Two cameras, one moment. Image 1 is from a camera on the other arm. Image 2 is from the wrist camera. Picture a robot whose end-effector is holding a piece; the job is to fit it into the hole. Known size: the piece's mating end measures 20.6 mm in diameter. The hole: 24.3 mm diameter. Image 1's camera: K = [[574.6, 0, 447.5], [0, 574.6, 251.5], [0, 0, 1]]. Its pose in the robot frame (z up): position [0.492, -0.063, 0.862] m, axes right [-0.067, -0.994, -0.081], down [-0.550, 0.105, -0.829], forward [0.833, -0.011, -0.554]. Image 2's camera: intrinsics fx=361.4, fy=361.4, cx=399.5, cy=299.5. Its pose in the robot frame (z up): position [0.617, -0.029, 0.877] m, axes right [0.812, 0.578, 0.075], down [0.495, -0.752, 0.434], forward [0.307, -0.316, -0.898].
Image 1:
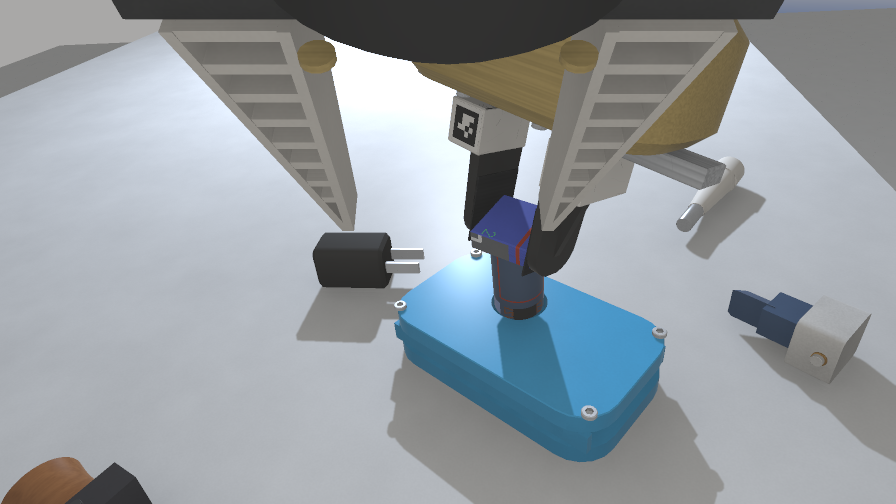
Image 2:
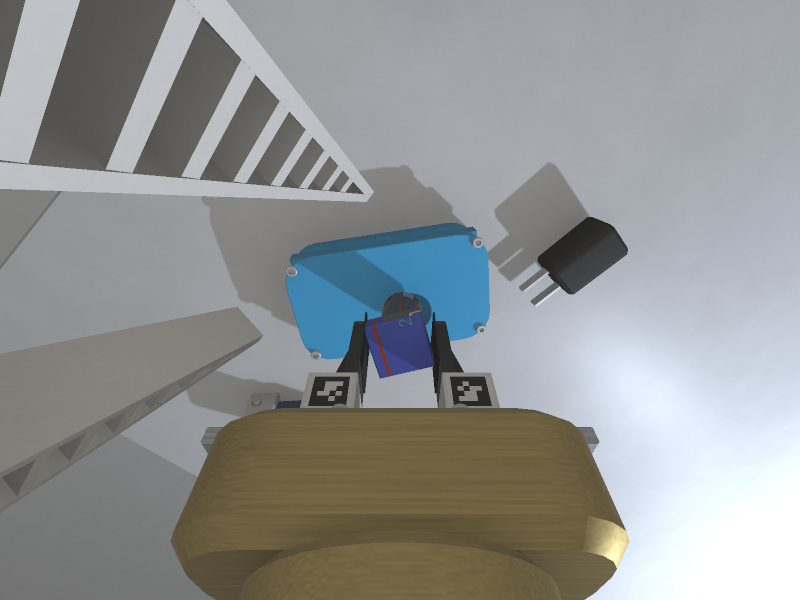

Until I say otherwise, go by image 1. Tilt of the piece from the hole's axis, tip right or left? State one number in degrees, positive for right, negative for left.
+0.9

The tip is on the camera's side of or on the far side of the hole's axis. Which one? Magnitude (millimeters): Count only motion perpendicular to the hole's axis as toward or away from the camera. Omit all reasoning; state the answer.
6.1 mm to the camera's side

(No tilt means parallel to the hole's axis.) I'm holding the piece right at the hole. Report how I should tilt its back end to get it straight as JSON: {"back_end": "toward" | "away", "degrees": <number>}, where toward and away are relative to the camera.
{"back_end": "away", "degrees": 9.6}

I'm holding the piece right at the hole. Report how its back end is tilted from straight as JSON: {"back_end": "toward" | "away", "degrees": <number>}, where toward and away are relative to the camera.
{"back_end": "toward", "degrees": 9.6}
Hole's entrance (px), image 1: (519, 301)
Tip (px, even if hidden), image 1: (519, 303)
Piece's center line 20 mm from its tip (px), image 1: (517, 270)
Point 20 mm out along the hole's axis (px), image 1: (518, 263)
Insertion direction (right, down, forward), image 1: [0.08, 0.83, 0.55]
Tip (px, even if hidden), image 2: (402, 309)
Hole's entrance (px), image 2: (409, 313)
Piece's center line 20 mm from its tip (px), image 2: (401, 323)
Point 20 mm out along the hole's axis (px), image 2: (413, 332)
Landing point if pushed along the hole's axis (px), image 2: (401, 306)
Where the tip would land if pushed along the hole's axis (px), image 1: (519, 310)
